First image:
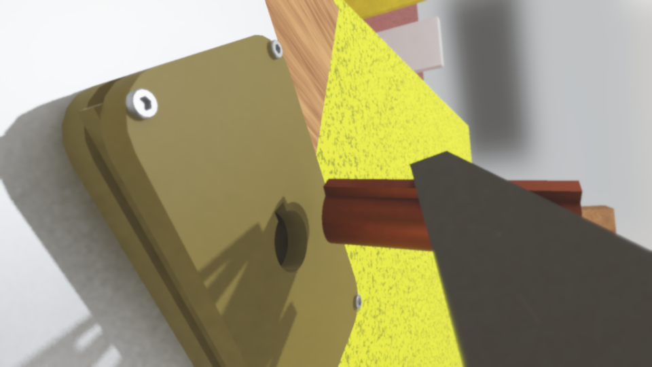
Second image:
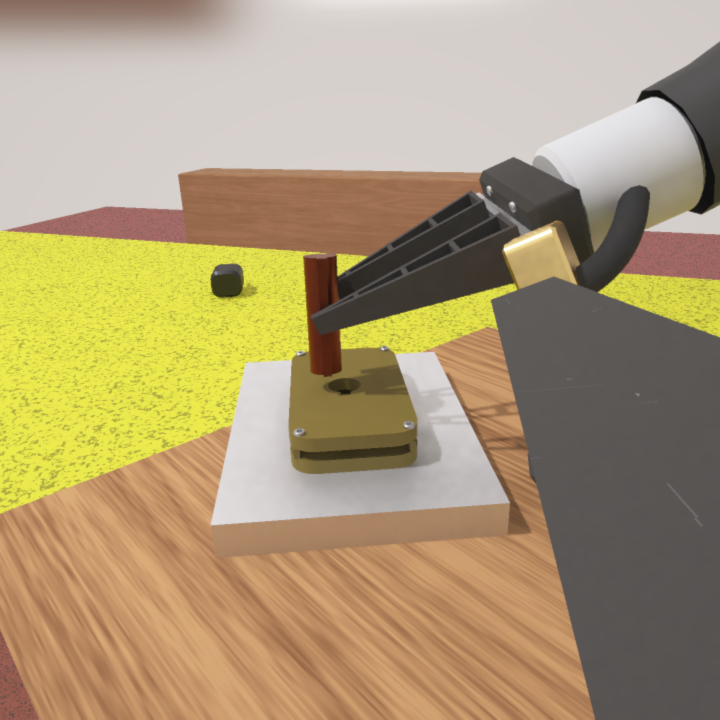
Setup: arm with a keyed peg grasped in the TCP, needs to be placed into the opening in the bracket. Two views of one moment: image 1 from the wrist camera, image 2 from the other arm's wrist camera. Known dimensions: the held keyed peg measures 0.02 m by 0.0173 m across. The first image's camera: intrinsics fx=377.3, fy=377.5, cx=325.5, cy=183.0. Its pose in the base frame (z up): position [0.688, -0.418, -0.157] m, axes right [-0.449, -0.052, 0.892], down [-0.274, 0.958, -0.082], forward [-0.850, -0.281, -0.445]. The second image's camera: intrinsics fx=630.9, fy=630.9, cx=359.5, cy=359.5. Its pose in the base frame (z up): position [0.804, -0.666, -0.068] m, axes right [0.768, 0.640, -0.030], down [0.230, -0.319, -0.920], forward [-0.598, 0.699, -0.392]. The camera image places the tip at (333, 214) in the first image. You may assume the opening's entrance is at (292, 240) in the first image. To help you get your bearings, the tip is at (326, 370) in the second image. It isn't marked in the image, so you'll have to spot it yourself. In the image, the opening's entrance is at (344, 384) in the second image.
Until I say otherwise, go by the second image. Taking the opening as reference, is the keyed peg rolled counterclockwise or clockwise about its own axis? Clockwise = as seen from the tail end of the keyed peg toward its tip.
counterclockwise
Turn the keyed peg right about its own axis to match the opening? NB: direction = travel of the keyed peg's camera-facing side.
no
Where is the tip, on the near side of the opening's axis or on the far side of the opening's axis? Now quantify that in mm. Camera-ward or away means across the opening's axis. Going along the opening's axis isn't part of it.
near side, 3 mm
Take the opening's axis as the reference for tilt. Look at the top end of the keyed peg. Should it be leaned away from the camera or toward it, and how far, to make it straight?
Toward the camera, 6 degrees
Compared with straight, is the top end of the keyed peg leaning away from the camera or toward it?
Away
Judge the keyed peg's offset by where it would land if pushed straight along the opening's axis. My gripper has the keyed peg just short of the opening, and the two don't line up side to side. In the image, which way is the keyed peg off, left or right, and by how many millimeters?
Left, 10 mm
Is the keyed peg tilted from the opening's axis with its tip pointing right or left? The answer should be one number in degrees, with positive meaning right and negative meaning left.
0
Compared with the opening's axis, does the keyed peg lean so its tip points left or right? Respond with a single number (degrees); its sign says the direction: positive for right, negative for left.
0
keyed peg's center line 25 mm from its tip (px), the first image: (417, 218)
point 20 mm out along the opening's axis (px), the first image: (354, 239)
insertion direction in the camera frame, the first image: [-0.89, 0.08, 0.44]
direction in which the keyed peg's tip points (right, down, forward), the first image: [-0.92, -0.01, 0.40]
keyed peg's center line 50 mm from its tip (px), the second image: (321, 278)
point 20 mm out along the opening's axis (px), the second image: (343, 351)
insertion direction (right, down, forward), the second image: [0.03, 0.92, 0.39]
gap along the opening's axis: 11 mm
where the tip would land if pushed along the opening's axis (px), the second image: (327, 387)
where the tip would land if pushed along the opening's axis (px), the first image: (302, 216)
